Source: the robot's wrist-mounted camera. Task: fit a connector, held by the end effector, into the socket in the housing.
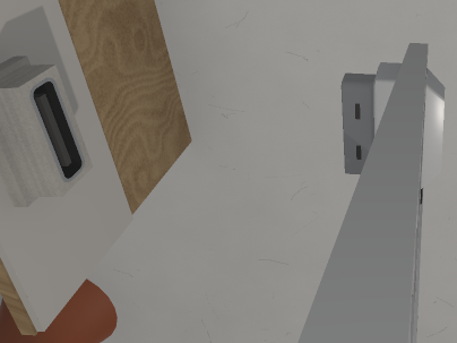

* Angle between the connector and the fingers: 90°
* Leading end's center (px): (345, 124)
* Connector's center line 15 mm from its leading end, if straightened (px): (397, 124)
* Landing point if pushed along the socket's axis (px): (53, 127)
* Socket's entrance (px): (58, 131)
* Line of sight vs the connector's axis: 79°
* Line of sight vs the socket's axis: 49°
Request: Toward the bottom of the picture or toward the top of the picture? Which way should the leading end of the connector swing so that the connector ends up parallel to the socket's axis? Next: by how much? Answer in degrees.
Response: 3° down
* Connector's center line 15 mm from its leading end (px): (397, 127)
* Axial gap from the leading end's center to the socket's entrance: 87.8 mm
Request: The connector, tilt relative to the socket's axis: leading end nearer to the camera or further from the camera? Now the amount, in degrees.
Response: 2° nearer
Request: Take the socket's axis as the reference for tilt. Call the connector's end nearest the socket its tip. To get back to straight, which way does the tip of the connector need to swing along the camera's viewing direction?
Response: Away from the camera
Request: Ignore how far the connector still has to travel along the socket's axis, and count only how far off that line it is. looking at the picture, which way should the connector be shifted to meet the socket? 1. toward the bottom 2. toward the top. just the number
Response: 1
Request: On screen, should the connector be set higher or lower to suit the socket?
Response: lower
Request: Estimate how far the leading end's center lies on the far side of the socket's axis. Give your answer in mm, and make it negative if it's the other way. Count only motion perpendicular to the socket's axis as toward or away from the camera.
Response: -2.3
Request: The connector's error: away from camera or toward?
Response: Toward the camera.
